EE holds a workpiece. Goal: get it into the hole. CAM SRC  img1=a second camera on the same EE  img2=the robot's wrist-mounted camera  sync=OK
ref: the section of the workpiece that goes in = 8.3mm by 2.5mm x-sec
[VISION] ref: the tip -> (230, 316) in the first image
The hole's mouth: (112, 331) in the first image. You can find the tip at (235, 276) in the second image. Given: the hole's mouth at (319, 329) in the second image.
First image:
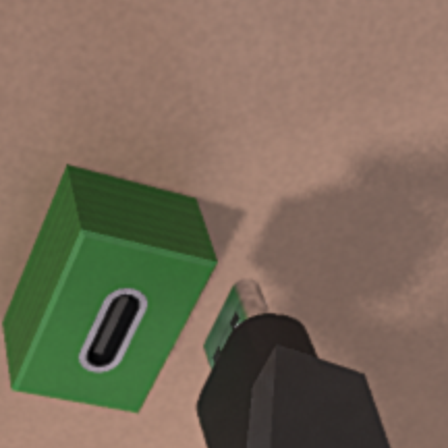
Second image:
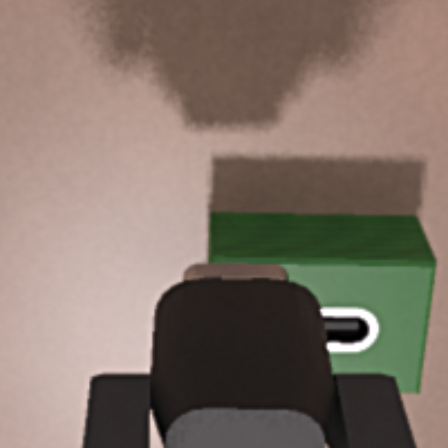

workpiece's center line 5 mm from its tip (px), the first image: (244, 354)
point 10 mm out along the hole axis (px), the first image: (130, 409)
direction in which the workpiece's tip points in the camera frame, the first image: [-0.19, -0.68, 0.71]
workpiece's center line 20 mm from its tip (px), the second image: (242, 406)
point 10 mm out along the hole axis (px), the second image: (333, 388)
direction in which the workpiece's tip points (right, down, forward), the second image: [0.03, -0.49, 0.87]
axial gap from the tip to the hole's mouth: 0.005 m
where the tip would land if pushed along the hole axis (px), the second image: (232, 251)
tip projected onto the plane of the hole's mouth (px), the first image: (218, 280)
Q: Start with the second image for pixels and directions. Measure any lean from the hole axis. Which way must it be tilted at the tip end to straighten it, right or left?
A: left
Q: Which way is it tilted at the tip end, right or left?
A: right
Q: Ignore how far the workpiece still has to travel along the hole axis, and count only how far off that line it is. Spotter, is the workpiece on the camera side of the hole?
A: Yes
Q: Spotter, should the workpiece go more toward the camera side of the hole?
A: No
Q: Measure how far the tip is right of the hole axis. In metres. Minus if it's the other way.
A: -0.006
